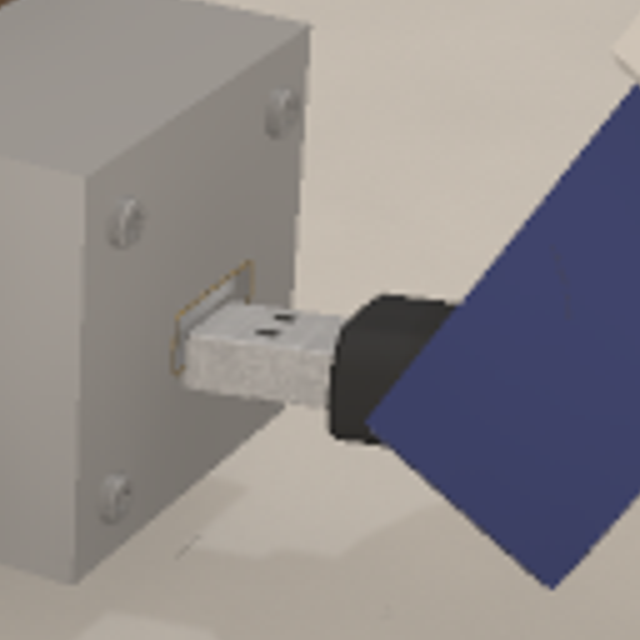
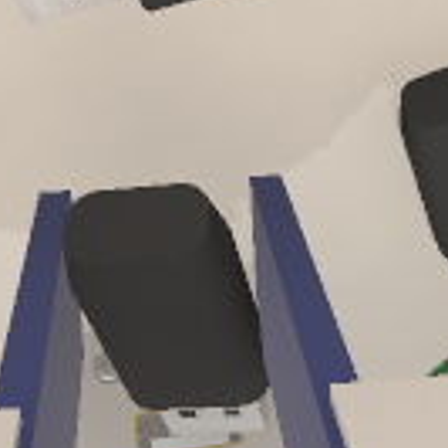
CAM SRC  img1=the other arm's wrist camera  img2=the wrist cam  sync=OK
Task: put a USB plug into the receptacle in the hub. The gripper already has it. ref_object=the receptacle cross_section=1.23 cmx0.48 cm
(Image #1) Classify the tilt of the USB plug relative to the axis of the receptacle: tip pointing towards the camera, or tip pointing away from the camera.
Towards

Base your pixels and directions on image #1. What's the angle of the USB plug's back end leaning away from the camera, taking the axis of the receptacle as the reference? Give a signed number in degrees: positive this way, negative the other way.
10

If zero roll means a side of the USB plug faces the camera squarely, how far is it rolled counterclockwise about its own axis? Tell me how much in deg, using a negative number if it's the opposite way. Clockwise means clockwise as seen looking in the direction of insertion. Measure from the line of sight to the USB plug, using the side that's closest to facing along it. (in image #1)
15

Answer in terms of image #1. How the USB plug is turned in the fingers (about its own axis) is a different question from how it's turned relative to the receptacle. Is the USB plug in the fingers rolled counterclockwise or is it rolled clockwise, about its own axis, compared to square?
Clockwise

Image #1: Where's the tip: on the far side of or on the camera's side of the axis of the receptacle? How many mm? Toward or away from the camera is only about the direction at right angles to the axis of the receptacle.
3.3 mm to the camera's side

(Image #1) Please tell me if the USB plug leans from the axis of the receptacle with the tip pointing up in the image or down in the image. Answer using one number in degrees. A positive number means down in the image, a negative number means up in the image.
7

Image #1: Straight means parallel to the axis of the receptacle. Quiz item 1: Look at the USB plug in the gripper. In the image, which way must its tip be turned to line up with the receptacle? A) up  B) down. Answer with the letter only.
A

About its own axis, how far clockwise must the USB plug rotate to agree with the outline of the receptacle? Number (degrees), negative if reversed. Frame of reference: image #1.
-12
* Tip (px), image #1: [204, 344]
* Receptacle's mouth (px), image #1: [212, 317]
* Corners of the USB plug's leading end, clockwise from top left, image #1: [186, 333], [227, 300], [222, 354], [181, 389]
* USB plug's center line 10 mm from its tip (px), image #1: [328, 361]
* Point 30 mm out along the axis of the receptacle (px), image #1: [562, 409]
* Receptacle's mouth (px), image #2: [188, 428]
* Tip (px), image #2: [219, 414]
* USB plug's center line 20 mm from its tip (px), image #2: [184, 335]
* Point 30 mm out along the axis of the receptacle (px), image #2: [185, 286]
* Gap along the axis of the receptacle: 1.4 mm
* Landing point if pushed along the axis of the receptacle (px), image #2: [219, 420]
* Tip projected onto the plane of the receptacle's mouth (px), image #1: [189, 339]

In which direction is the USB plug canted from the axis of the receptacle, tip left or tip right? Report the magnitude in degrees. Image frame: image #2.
12° right

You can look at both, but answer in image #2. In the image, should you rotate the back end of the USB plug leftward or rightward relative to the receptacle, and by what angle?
Rightward, 12°
